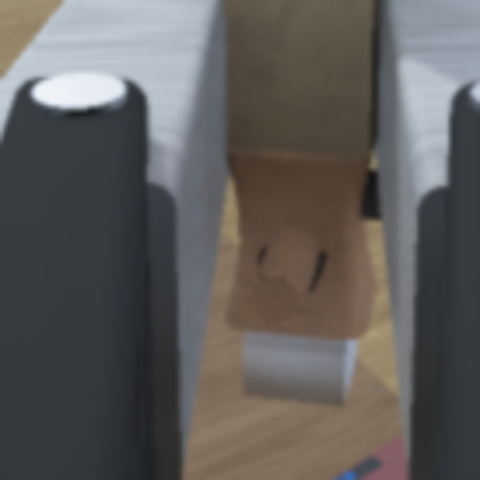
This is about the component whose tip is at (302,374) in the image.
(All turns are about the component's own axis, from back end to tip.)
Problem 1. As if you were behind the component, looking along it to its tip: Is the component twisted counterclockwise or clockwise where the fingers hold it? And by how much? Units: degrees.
Clockwise, 9°
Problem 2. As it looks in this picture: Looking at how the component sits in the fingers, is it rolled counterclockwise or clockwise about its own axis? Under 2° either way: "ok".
Clockwise
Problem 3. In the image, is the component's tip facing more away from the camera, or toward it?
Away
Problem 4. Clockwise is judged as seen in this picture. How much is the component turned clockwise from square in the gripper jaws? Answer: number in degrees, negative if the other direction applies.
9
